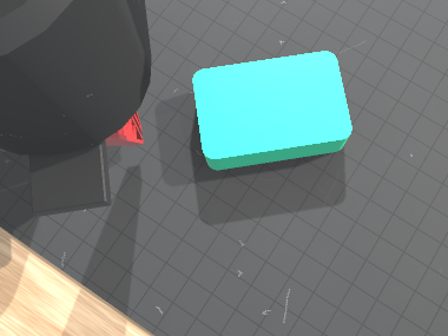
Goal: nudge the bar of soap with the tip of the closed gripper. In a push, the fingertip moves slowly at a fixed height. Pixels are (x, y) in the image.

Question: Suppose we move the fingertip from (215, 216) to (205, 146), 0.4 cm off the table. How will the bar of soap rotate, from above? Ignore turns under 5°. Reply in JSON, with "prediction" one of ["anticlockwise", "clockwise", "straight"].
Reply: {"prediction": "clockwise"}
